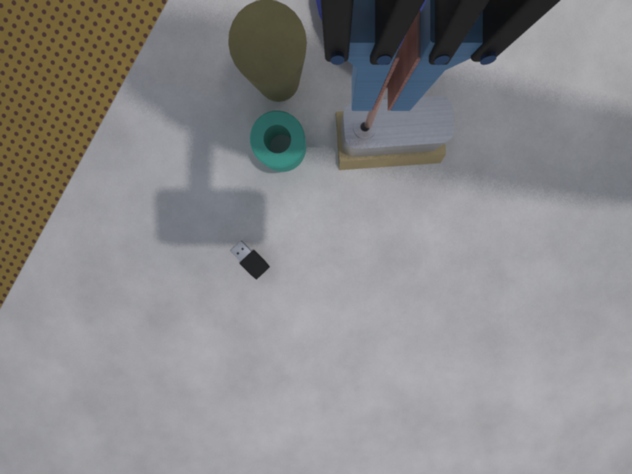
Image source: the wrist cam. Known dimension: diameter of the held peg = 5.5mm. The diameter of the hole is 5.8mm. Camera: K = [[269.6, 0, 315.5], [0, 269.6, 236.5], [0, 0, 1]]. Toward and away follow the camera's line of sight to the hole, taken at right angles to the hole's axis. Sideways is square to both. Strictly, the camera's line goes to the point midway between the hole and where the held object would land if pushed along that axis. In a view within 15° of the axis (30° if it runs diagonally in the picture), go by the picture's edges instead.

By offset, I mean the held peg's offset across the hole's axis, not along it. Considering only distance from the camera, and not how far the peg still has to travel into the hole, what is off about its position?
It is too far from the camera

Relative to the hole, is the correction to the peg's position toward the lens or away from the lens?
Toward the lens

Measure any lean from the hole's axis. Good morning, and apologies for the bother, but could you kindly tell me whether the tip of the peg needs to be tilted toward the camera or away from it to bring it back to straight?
Toward

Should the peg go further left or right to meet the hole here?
left

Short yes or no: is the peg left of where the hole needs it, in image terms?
No
